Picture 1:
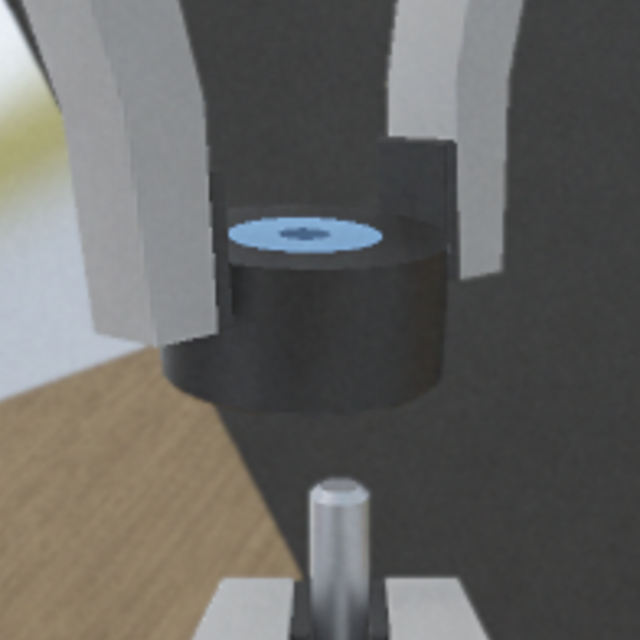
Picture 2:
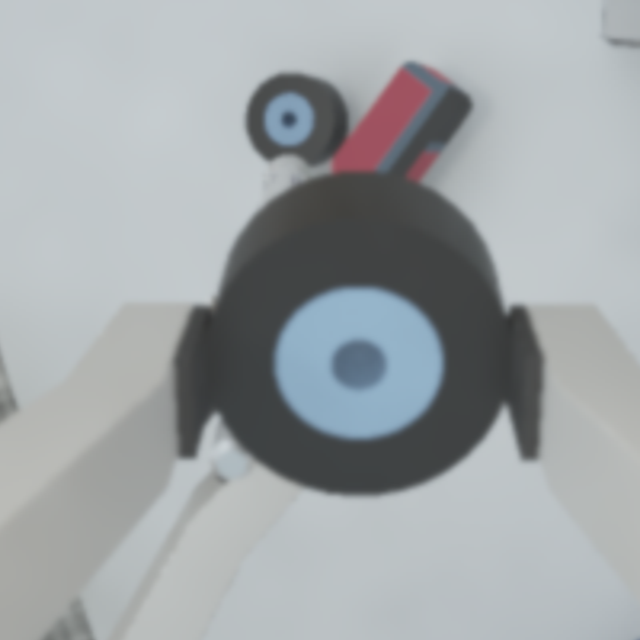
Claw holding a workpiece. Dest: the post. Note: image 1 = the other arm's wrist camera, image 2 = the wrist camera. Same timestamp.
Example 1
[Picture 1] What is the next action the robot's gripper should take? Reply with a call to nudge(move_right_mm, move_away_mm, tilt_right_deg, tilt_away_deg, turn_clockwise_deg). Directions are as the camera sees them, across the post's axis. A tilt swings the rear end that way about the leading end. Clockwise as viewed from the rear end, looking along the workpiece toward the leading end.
nudge(4.4, -32.0, -2, 2, 0)

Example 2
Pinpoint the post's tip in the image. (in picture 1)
(339, 485)

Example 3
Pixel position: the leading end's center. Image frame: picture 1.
(301, 370)

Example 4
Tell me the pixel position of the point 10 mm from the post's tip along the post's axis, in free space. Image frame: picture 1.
(338, 400)

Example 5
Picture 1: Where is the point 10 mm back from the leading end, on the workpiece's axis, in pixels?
(303, 298)

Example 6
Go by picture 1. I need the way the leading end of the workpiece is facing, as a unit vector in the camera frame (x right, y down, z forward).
[-0.02, 0.89, 0.45]

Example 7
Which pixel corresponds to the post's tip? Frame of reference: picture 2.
(231, 463)

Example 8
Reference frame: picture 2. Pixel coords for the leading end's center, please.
(359, 302)

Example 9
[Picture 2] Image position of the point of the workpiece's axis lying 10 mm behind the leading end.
(359, 334)

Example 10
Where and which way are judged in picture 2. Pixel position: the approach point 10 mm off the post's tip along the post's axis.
(224, 497)

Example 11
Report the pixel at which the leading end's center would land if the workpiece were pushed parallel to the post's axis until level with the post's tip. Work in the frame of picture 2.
(360, 291)

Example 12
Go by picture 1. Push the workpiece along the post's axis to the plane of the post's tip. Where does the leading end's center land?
(302, 400)

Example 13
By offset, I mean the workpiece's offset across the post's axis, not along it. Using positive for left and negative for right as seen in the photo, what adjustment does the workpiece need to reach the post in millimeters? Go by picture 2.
+14.9 mm
